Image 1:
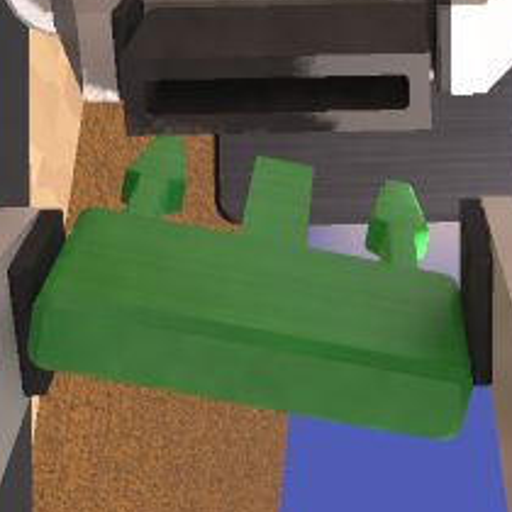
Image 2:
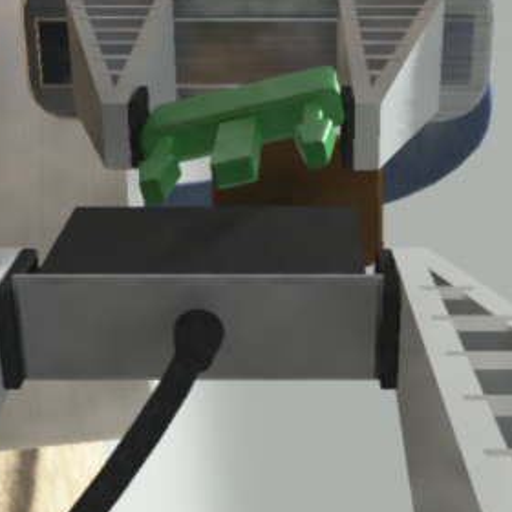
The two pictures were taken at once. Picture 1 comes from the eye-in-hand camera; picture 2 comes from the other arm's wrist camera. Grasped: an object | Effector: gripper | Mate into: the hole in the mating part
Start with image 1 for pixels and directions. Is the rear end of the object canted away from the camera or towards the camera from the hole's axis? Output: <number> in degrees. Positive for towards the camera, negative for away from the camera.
0.0
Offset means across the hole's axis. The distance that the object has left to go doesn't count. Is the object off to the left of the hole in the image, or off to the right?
It's off to the right.
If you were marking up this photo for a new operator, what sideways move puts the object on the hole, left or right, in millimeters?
Left, 2.2 mm
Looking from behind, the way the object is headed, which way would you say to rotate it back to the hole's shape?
Counterclockwise.
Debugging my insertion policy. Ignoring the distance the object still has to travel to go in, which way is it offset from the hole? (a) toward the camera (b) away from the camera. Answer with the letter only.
b
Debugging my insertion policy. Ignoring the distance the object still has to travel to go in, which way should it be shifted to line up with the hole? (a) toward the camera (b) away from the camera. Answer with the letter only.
a
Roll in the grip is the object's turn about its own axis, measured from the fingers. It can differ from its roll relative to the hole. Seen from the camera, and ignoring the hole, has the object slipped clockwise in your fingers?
Yes
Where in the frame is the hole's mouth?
(276,95)
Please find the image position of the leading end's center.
(282,176)
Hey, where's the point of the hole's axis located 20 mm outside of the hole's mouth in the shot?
(266,148)
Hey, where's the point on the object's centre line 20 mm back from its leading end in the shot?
(271,246)
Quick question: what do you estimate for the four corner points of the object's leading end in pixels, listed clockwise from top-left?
(156,133), (412,184), (404,217), (150,168)
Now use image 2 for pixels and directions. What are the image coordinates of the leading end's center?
(233,173)
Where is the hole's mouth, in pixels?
(216,240)
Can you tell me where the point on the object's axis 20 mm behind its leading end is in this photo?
(239,138)
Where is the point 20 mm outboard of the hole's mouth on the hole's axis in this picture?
(224,195)
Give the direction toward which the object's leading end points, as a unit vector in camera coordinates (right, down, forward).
[0.00, 0.39, -0.92]
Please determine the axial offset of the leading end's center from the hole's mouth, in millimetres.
18.4
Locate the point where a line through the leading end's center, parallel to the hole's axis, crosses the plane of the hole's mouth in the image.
(226,213)
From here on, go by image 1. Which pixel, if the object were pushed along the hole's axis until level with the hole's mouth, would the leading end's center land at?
(290,125)
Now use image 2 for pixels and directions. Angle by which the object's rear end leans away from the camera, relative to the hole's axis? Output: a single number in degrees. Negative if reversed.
0.0
